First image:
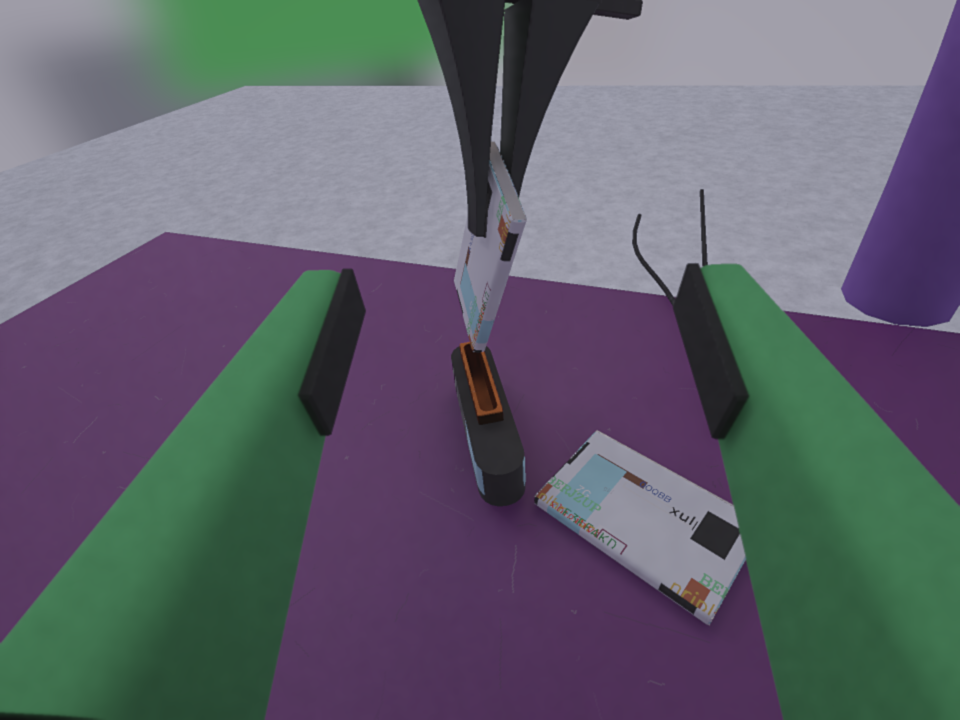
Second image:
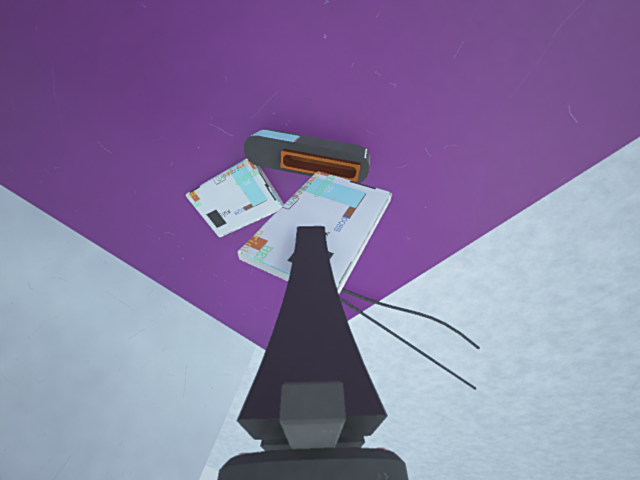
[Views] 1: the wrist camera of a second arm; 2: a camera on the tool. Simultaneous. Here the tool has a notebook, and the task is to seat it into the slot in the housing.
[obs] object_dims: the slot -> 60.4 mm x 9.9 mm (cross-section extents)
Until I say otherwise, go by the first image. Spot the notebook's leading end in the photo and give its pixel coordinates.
(468, 313)
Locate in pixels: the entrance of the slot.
(479, 374)
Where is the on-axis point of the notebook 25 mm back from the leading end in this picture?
(476, 283)
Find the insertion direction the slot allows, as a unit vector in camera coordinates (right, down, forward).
[0.08, 0.76, 0.64]
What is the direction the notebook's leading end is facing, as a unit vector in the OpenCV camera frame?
[-0.19, 0.59, 0.79]
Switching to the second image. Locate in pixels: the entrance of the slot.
(319, 166)
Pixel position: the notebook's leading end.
(351, 185)
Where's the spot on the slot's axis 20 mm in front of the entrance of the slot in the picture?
(314, 175)
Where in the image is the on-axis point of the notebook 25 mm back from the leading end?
(337, 204)
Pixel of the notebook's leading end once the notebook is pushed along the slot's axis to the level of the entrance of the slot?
(354, 174)
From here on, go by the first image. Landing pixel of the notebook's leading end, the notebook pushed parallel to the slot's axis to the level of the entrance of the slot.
(472, 344)
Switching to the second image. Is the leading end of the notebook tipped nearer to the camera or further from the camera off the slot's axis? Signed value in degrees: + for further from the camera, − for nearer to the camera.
-16
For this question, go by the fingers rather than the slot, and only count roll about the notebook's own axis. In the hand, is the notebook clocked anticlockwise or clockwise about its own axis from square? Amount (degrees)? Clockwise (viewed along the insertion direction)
0 deg
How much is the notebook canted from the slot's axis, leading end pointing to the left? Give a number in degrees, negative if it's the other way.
-13
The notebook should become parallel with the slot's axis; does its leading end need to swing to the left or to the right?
left
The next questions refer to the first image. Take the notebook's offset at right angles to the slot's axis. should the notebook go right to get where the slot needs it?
yes
